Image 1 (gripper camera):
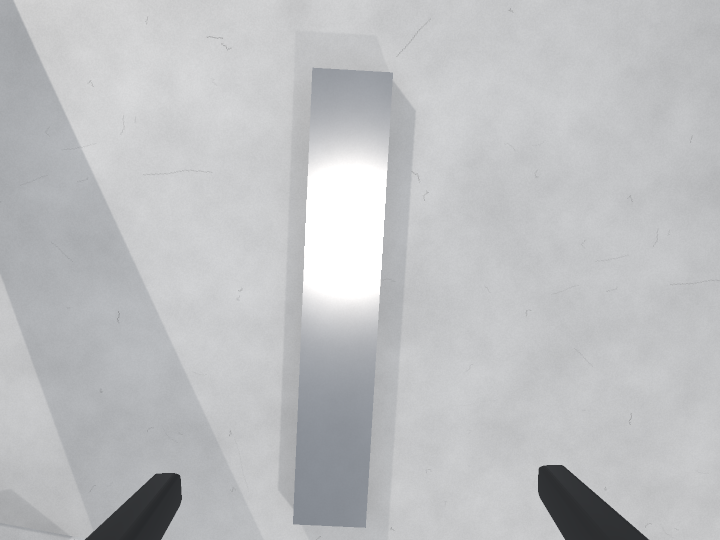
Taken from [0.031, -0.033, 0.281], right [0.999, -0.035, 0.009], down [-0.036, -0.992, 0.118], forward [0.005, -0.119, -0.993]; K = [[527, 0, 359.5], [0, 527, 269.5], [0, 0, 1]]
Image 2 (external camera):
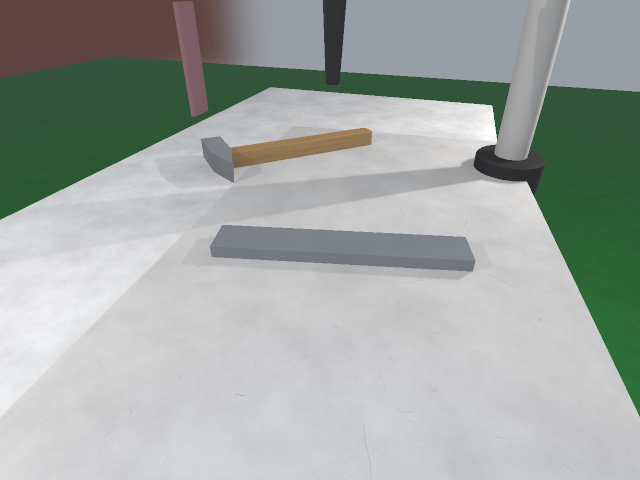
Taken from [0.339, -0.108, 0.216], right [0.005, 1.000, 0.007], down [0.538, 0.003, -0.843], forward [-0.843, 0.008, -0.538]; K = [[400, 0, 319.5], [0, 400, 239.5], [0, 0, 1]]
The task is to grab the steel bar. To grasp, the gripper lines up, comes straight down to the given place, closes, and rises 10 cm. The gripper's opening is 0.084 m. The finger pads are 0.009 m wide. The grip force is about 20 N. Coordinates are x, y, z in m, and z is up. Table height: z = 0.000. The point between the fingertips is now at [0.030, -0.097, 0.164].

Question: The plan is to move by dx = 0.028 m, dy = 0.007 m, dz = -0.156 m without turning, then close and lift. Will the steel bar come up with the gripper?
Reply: No

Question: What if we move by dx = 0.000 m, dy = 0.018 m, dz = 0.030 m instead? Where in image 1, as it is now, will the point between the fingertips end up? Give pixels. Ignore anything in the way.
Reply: [358, 475]

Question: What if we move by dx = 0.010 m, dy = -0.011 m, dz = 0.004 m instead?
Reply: [403, 537]

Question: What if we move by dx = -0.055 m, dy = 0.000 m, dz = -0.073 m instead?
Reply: [211, 387]

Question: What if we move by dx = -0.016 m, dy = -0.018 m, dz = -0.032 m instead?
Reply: [307, 488]

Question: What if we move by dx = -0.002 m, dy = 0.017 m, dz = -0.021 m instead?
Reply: [350, 385]

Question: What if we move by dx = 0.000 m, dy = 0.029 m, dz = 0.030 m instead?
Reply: [355, 413]

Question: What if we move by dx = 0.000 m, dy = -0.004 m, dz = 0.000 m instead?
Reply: [360, 501]
